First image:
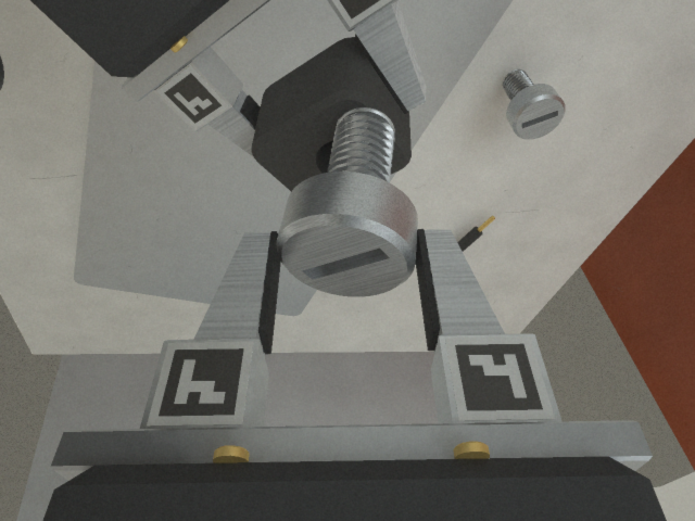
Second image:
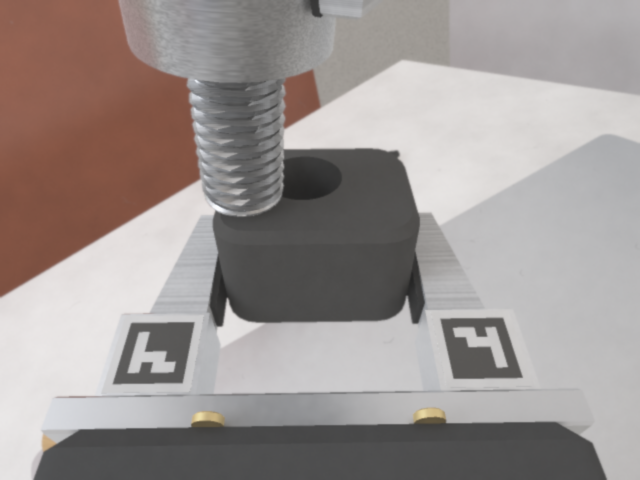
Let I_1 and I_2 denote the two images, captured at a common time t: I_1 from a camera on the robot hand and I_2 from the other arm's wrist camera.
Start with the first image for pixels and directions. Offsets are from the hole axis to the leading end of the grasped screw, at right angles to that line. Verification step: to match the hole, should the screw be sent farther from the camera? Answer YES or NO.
YES
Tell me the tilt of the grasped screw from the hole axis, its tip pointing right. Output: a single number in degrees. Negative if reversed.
5
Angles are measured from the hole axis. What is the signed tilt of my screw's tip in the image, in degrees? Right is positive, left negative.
5°
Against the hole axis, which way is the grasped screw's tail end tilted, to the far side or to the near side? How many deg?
0°
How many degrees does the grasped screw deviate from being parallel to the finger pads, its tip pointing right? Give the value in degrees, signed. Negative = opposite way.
8
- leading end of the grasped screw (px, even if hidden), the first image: (365, 130)
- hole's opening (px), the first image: (344, 161)
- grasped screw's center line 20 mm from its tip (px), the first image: (356, 186)
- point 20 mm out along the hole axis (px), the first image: (340, 215)
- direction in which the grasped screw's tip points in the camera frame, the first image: [0.13, -0.82, 0.55]
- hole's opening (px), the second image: (303, 176)
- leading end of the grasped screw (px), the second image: (243, 192)
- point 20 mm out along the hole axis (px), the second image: (300, 84)
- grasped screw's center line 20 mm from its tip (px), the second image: (238, 99)
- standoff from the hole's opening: 0.8 mm
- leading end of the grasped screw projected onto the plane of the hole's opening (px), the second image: (244, 196)
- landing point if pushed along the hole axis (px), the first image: (365, 128)
